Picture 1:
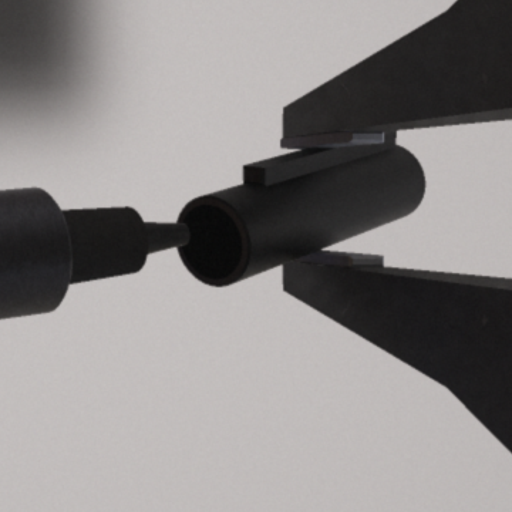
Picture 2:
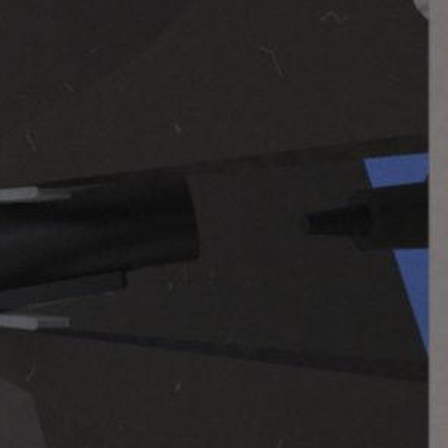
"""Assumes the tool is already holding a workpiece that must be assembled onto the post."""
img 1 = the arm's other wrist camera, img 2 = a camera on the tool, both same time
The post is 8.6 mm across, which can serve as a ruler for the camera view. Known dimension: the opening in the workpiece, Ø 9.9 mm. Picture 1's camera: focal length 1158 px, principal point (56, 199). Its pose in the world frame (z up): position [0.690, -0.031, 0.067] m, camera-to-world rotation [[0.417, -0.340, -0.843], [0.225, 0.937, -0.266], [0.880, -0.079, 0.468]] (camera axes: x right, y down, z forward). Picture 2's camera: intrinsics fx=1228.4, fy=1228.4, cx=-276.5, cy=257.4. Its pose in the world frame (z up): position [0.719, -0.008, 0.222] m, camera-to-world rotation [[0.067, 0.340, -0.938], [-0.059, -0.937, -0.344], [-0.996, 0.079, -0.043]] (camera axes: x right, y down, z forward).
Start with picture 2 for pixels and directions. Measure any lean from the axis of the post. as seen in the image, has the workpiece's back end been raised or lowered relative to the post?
it's been lowered.
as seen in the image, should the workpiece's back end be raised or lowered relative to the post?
it should be raised.
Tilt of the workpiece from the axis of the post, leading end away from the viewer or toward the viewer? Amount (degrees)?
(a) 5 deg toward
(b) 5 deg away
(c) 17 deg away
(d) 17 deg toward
d
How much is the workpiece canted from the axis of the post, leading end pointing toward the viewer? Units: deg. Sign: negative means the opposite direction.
17
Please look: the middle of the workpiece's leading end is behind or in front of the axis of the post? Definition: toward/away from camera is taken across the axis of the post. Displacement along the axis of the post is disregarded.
behind
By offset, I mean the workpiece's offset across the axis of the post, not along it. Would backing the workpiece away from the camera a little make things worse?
Yes
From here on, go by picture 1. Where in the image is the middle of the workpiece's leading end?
(210, 242)
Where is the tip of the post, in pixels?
(183, 233)
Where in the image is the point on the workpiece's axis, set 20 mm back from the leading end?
(295, 213)
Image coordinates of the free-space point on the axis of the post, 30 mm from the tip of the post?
(374, 212)
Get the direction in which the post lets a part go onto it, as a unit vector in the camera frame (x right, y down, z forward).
[-0.88, 0.08, -0.47]
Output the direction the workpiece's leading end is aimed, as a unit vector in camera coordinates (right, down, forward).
[-0.69, 0.18, -0.70]
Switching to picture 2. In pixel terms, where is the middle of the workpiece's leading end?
(190, 215)
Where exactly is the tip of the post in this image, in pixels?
(304, 224)
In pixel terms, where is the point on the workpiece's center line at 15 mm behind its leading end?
(73, 236)
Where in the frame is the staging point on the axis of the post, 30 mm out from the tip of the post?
(66, 243)
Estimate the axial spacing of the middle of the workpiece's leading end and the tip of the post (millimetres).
10
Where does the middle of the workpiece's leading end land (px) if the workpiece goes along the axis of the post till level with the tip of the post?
(267, 209)
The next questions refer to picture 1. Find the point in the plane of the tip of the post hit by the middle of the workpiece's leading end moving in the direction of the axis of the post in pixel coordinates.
(143, 249)
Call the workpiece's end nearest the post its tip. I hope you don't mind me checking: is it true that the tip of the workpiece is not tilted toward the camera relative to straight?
No
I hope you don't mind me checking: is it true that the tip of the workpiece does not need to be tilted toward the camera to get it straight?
Yes
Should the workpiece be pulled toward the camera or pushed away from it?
pulled
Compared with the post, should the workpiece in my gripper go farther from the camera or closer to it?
It should go closer to the camera.
